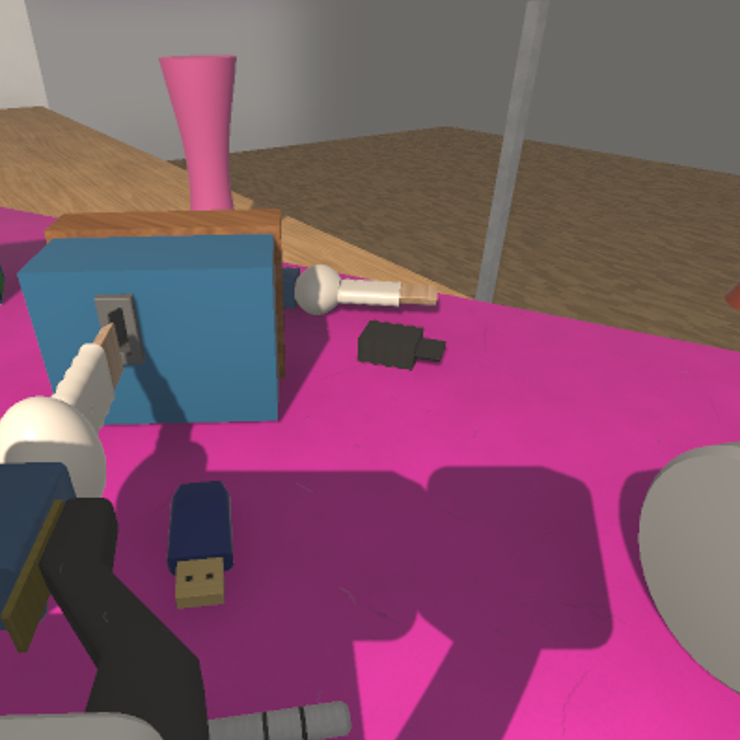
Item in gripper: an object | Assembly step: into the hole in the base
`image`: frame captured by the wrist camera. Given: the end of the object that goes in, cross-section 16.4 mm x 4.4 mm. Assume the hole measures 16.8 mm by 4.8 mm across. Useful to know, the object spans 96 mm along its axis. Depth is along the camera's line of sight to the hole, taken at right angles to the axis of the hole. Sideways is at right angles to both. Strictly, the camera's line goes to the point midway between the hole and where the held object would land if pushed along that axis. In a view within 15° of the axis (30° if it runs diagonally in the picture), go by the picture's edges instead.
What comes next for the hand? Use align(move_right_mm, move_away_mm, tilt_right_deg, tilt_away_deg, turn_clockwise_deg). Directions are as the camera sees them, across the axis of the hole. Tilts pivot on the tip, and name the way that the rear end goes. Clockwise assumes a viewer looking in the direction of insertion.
align(0.0, 0.0, 0, 0, 0)
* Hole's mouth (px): (119, 333)
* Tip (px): (112, 346)
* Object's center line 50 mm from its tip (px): (62, 442)
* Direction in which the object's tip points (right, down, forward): [-0.02, -0.58, 0.81]
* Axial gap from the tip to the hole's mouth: 9 mm
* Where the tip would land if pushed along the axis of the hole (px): (119, 333)
